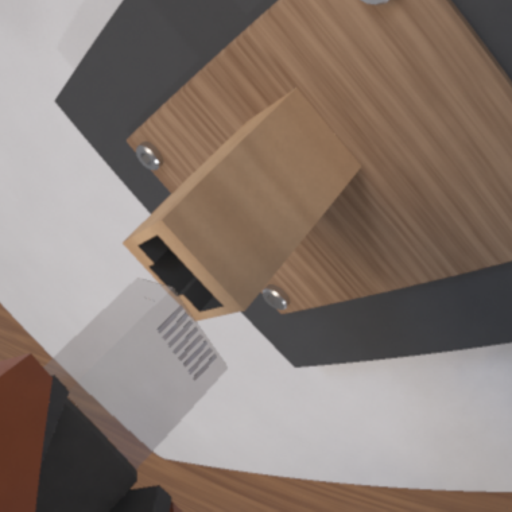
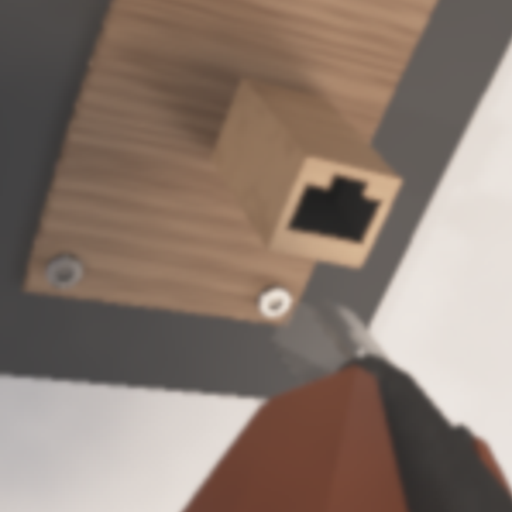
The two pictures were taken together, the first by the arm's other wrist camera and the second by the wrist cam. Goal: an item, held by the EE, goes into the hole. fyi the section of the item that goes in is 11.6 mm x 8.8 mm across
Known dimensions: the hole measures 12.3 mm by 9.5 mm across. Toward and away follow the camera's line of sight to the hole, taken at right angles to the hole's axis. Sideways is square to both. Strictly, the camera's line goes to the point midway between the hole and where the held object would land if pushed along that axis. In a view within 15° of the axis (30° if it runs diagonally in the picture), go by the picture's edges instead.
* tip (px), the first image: [183, 322]
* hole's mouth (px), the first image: [179, 275]
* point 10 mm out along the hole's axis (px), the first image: [129, 330]
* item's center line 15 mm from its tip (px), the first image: [84, 424]
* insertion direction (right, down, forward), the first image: [0.51, -0.57, 0.64]
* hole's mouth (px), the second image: [335, 214]
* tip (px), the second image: [314, 335]
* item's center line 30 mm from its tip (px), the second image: [419, 474]
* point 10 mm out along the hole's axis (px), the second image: [362, 251]
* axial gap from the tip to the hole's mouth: 9.3 mm
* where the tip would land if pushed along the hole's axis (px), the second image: [291, 298]
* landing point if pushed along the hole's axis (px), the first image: [235, 262]
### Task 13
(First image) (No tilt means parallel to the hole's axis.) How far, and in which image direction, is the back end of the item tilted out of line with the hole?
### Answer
3° to the left
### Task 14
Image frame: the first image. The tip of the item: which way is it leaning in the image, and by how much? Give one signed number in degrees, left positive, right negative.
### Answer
-3°
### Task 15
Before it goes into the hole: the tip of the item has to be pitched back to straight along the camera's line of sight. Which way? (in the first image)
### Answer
Away from the lens
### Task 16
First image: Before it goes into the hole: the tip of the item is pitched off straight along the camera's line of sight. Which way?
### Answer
Toward the lens
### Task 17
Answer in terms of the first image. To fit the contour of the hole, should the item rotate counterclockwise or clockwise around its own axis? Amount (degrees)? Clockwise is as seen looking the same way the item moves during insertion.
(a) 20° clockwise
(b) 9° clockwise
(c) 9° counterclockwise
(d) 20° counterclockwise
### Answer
d
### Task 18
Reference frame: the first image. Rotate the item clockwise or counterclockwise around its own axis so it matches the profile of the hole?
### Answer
counterclockwise
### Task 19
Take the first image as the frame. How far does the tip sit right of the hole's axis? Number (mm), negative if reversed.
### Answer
3.9
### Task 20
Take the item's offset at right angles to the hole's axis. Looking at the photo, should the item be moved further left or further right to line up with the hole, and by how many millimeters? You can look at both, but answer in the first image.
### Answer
Further left, 3.9 mm
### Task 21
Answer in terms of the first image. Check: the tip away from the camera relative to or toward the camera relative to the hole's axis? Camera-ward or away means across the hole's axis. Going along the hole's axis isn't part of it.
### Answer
toward
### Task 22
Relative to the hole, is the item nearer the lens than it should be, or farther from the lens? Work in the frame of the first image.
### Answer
Nearer
